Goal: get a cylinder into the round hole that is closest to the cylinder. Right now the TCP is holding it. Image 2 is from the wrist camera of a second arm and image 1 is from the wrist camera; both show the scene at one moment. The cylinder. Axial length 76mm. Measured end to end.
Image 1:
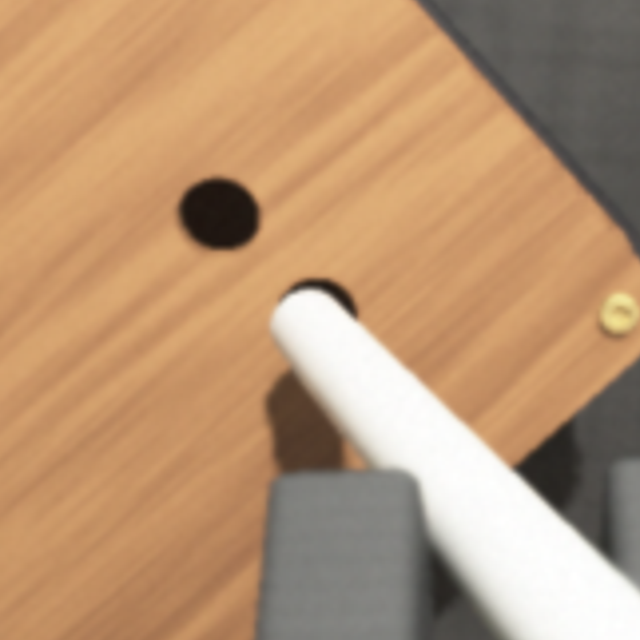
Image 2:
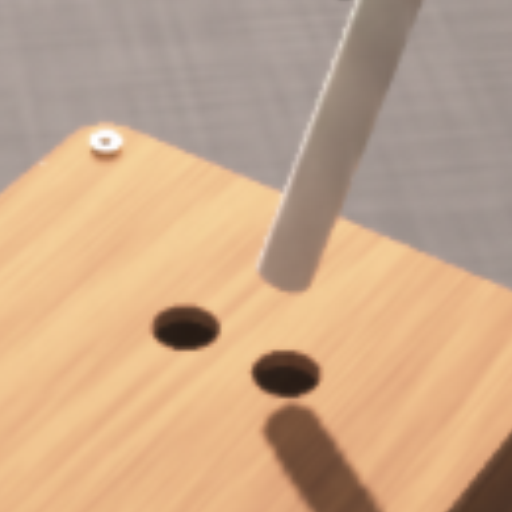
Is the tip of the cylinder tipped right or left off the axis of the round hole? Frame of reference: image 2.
Left

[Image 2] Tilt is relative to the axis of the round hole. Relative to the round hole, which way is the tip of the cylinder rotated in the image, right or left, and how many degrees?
Left, 15 degrees

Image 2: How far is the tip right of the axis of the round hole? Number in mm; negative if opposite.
-1

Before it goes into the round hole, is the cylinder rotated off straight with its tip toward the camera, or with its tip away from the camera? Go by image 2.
It's rotated with its tip toward the camera.

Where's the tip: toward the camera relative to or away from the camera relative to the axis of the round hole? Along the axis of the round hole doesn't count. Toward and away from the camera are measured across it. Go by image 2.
Away

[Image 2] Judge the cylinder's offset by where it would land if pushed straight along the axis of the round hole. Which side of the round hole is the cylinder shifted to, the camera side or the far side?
The far side, 3 mm.
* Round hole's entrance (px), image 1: [316, 316]
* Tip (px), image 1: [307, 326]
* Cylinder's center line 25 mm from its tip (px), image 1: [377, 405]
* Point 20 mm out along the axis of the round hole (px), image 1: [303, 381]
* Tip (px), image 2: [283, 275]
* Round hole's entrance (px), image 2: [286, 373]
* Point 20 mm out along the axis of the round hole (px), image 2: [294, 247]
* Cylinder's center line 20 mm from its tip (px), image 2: [336, 137]
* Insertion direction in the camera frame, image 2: [-0.08, 0.79, 0.60]
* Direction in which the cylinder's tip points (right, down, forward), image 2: [-0.33, 0.82, 0.46]
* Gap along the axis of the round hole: 13 mm
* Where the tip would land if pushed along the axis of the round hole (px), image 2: [279, 356]
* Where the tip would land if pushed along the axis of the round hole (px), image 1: [315, 288]
